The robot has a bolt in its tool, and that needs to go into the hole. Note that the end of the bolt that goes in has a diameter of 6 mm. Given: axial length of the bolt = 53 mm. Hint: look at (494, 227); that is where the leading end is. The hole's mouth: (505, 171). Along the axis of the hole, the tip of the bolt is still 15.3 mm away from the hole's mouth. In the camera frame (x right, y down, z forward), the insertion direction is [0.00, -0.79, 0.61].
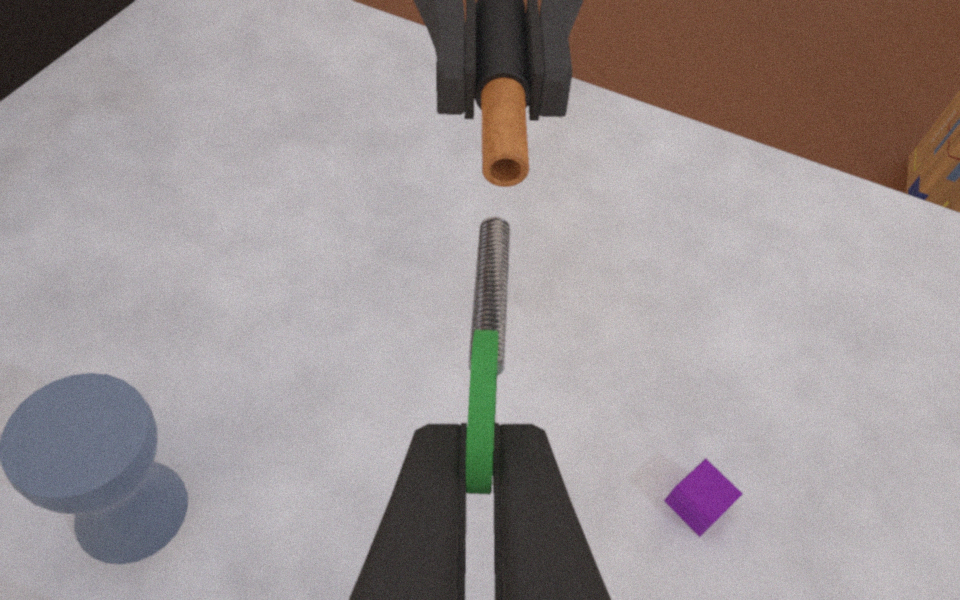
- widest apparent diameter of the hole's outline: 31 px
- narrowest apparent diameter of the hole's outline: 23 px
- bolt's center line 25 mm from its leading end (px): (488, 329)
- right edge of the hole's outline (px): (521, 170)
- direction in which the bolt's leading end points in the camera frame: [0.06, -0.75, 0.66]
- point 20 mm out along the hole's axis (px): (508, 245)
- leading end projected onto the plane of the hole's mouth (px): (493, 171)
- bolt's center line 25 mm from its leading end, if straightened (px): (497, 335)

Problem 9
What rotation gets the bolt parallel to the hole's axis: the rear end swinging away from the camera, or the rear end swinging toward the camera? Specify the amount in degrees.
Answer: 4.0° away

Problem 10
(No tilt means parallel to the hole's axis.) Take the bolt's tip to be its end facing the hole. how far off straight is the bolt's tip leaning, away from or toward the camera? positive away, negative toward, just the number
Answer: +4.0°

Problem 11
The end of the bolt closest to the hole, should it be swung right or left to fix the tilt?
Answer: It should be swung left.

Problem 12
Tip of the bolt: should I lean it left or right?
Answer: Left.
